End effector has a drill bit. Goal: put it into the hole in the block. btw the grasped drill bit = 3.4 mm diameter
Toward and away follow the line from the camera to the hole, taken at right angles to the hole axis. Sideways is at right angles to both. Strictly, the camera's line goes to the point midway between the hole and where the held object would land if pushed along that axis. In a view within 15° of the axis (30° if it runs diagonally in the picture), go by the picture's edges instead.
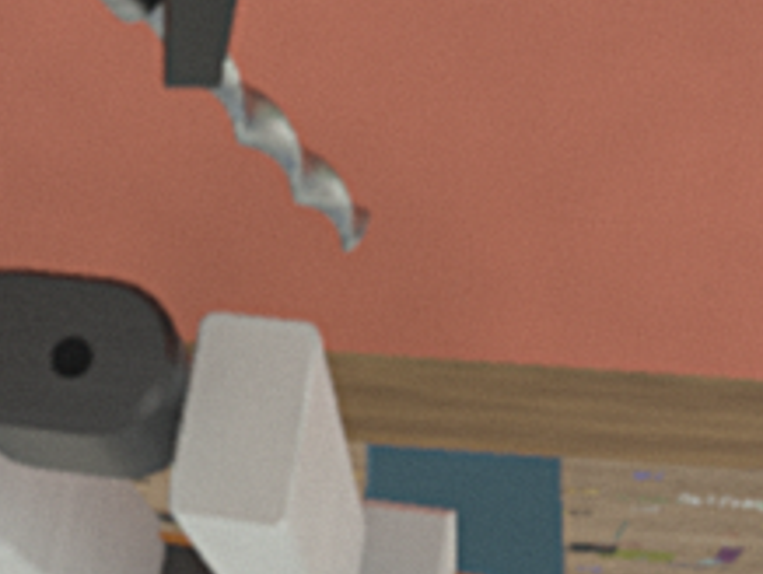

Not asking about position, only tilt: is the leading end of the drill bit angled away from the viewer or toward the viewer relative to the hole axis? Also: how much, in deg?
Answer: Toward, 13°
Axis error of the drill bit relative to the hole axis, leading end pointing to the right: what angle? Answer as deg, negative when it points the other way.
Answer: 16
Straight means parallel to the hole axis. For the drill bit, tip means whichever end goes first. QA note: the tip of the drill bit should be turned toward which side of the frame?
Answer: Left
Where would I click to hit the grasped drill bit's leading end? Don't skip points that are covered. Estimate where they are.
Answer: [355, 230]
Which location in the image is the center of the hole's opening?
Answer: [71, 357]
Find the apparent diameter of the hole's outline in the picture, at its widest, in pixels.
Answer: 45 px
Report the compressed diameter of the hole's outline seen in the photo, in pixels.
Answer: 42 px
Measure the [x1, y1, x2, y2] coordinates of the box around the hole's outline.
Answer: [49, 336, 93, 379]
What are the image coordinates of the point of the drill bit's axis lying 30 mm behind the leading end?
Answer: [147, 4]
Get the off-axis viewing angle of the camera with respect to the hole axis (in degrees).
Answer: 22°
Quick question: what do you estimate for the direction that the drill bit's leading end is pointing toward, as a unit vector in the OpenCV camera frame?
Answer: [0.51, 0.29, 0.81]
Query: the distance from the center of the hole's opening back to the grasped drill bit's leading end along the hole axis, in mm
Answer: 21.9 mm
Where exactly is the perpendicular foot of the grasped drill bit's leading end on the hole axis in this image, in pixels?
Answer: [7, 266]
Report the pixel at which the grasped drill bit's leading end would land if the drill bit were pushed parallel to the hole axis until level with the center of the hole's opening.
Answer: [370, 330]
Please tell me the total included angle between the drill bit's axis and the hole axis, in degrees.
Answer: 20°
